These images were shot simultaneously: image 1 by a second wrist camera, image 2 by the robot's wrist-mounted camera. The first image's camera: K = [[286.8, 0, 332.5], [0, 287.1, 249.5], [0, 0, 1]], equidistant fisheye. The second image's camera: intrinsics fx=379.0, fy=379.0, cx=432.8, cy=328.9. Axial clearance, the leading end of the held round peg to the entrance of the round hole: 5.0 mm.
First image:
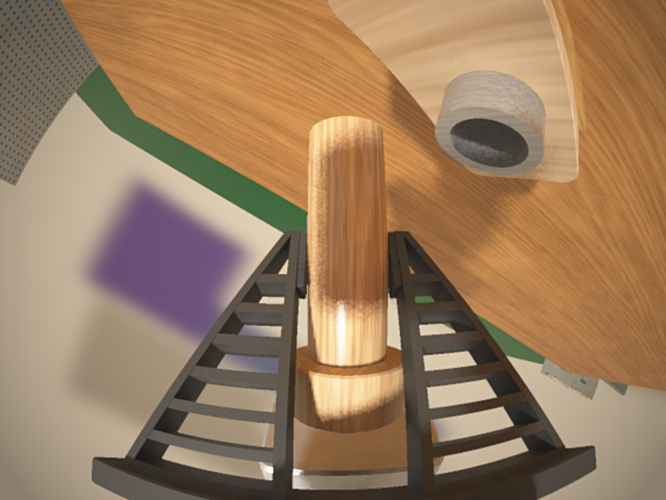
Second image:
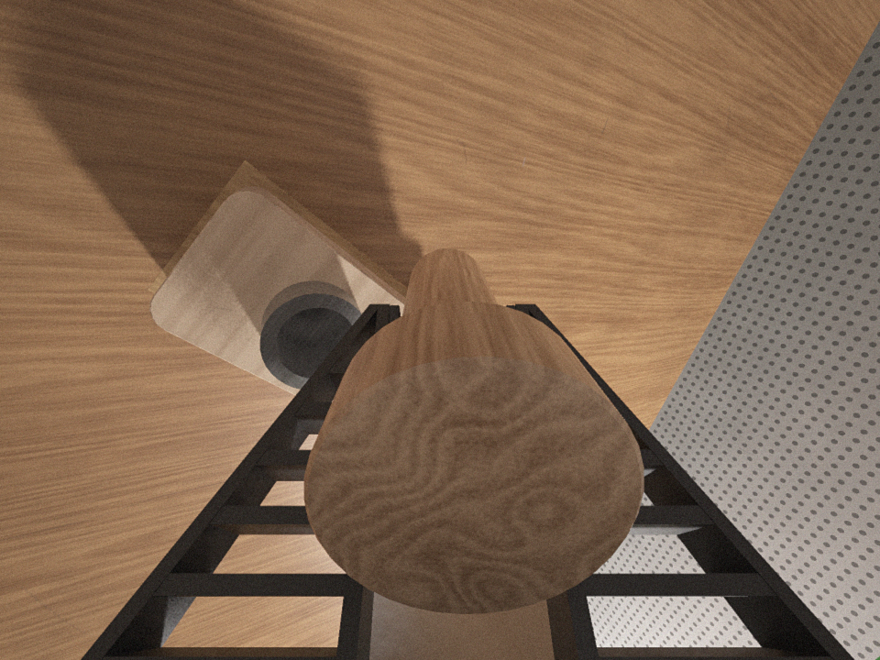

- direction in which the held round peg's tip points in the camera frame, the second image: [0.00, -0.39, 0.92]
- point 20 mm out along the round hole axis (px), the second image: (326, 383)
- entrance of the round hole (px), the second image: (317, 344)
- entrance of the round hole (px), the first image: (488, 145)
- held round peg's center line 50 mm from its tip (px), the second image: (459, 390)
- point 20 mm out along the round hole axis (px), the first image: (472, 222)

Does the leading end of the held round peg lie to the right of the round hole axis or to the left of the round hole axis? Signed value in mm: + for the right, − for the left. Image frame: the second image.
33

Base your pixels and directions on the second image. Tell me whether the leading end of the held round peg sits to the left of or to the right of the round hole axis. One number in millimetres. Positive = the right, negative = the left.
33

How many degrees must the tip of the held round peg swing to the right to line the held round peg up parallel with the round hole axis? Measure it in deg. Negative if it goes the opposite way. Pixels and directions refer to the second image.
-21

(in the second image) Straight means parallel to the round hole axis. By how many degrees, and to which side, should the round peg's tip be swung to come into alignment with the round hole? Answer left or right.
21 degrees, left
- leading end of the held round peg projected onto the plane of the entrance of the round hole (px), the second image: (439, 280)
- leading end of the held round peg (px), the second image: (446, 285)
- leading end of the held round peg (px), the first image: (346, 134)
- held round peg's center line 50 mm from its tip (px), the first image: (347, 331)
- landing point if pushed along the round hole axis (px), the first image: (352, 119)

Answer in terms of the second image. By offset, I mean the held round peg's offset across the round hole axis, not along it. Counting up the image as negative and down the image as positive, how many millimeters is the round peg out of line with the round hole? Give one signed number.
-13 mm

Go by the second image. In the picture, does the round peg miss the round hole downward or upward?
It misses upward in the picture.

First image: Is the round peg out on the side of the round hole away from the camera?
Yes
